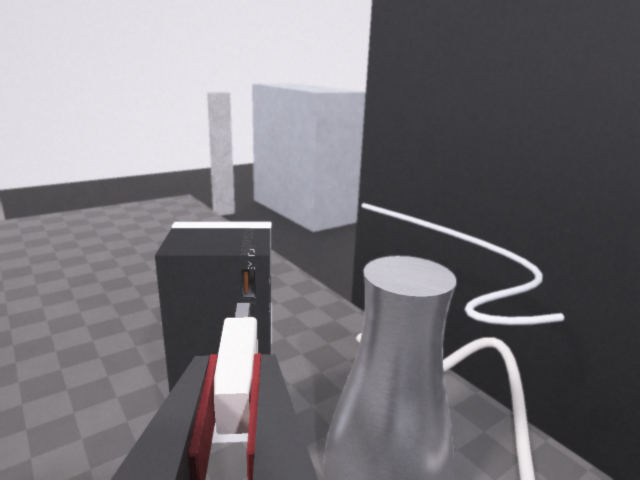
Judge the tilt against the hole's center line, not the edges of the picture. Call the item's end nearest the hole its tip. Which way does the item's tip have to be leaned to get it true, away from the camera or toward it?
Away

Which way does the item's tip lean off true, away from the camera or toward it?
Toward
